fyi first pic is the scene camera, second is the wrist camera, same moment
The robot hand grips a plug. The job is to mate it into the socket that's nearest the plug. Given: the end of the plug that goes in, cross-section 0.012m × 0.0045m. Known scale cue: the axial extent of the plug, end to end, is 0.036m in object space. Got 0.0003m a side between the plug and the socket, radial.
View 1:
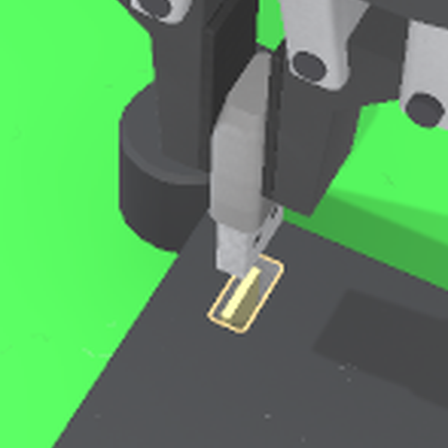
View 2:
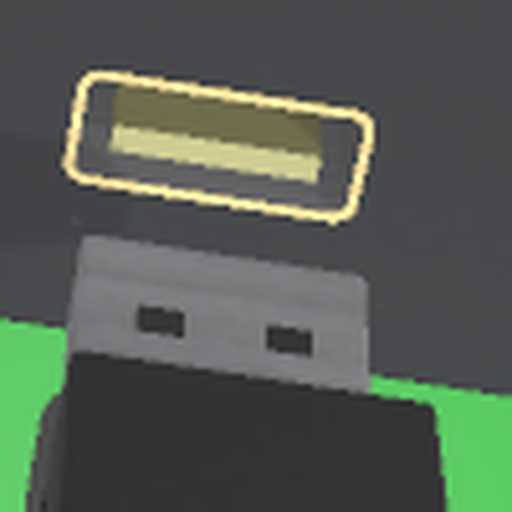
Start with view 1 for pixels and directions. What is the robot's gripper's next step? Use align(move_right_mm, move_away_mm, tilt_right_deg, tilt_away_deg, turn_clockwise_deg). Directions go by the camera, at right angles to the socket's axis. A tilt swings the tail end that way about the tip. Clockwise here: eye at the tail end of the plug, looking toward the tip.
align(0.0, 0.0, 0, 0, 0)
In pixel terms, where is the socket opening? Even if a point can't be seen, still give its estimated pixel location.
x=246, y=291
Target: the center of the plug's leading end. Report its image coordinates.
x=249, y=243
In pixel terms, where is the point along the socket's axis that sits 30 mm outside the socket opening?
x=254, y=165
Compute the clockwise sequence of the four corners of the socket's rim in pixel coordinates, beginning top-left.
x=250, y=252, x=282, y=266, x=242, y=331, x=210, y=316
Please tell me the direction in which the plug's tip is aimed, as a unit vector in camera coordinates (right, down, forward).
[-0.05, 0.64, 0.77]
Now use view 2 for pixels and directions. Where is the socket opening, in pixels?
x=218, y=146
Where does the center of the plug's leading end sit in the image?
x=215, y=295
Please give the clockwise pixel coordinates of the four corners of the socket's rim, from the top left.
x=89, y=76, x=367, y=120, x=344, y=215, x=72, y=172
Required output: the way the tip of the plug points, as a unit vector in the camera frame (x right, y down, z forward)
[0.03, -0.56, 0.83]
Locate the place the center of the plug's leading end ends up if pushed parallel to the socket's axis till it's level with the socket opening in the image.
x=218, y=146
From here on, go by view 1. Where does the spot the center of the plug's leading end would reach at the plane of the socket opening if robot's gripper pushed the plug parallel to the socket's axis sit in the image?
x=246, y=291
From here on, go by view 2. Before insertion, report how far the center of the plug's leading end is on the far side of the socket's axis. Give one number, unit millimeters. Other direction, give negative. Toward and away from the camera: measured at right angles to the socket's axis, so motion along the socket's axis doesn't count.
0.0
